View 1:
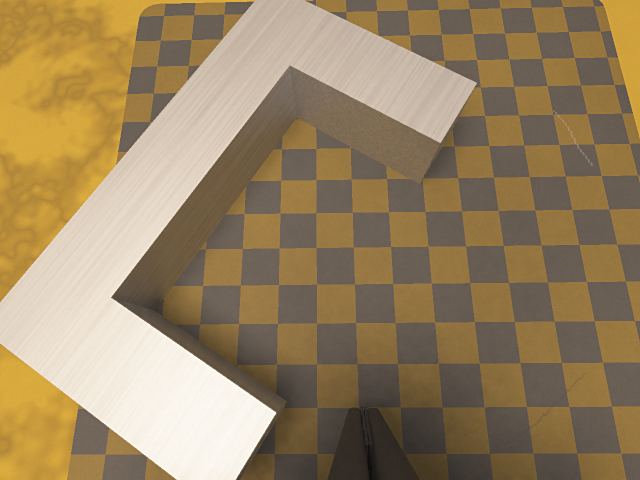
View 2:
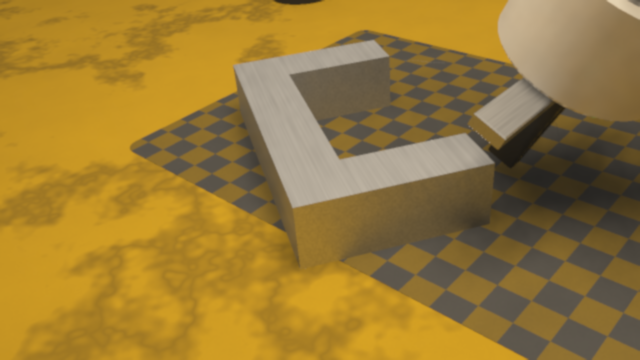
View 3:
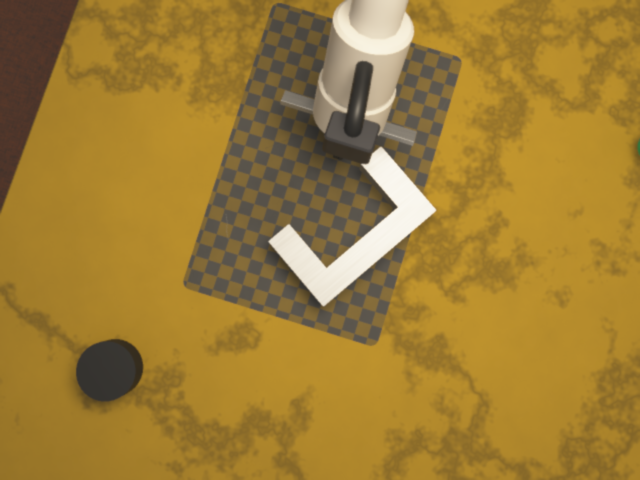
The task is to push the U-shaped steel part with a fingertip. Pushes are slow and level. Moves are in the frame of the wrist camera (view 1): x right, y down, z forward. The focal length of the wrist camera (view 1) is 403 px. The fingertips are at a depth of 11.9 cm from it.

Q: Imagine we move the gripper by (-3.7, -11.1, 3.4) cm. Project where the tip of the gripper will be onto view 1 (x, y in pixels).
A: (256, 93)

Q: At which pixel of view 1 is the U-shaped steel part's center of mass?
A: (232, 198)

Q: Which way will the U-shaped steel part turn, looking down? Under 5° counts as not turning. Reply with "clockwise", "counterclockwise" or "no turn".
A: counterclockwise
